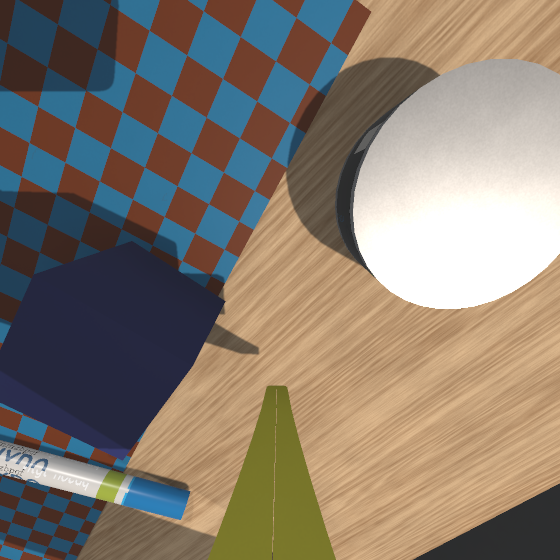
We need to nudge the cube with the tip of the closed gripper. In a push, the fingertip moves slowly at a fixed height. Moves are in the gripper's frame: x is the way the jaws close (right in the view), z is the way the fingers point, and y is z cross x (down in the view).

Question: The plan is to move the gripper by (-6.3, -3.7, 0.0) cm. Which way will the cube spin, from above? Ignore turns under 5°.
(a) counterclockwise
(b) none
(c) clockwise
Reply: a

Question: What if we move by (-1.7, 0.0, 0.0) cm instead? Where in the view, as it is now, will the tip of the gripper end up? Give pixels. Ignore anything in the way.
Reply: (244, 387)
